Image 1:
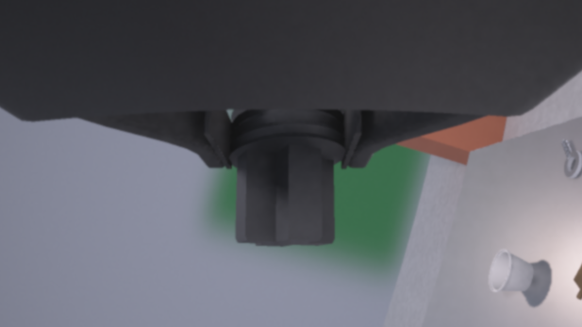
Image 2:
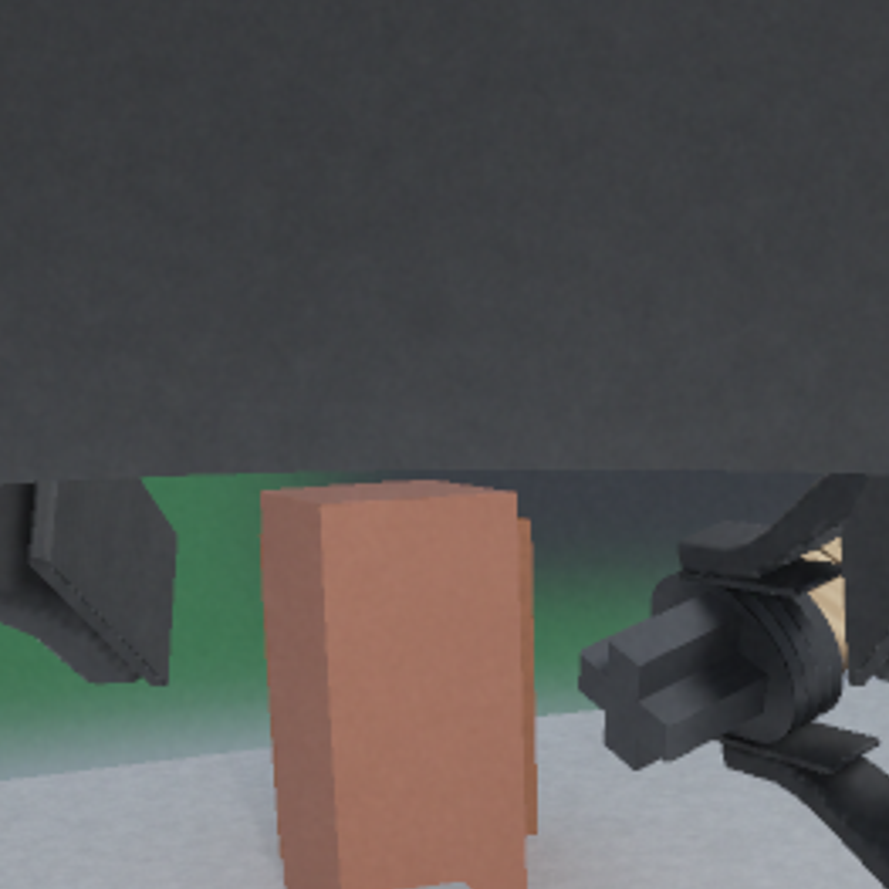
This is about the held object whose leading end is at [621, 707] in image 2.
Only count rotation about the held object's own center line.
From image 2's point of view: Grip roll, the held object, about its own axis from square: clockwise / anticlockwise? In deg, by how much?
Clockwise, 25°

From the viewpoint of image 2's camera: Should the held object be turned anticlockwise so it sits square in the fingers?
Yes

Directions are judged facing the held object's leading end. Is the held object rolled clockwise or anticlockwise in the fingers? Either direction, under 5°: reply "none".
Clockwise

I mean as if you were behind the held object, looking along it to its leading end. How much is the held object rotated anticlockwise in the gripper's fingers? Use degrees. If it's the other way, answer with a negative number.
25
